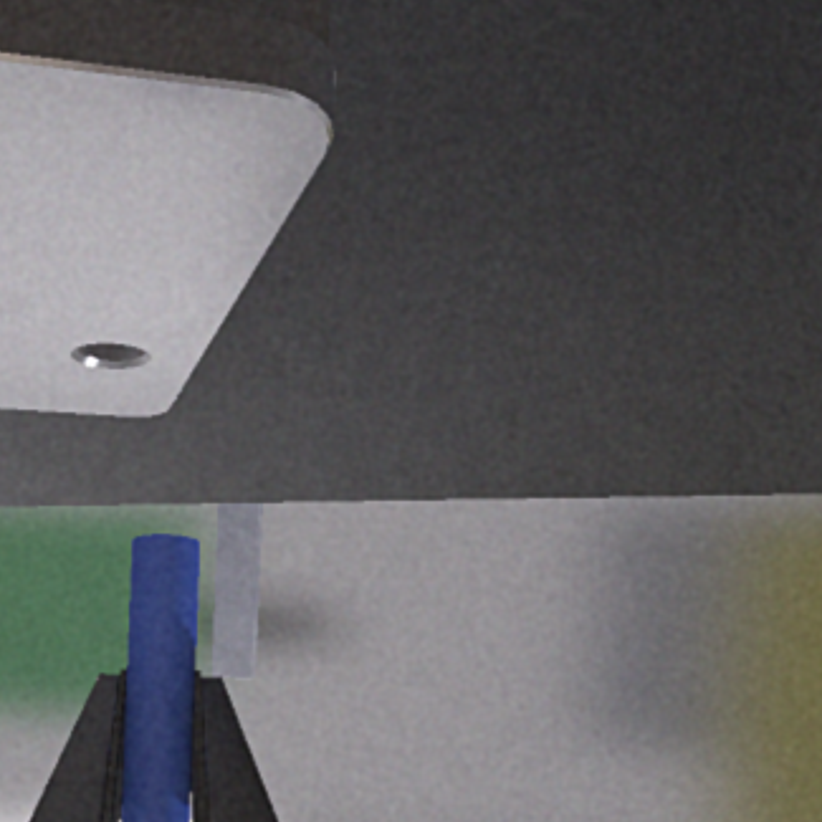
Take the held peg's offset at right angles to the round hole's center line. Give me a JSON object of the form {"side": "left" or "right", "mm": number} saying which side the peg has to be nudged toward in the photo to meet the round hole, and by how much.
{"side": "left", "mm": 9.3}
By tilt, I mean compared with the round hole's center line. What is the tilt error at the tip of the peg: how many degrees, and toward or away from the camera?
7° away from the camera
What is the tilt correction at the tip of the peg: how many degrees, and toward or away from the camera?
7° toward the camera
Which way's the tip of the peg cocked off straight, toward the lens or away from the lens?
Away
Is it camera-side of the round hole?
Yes.
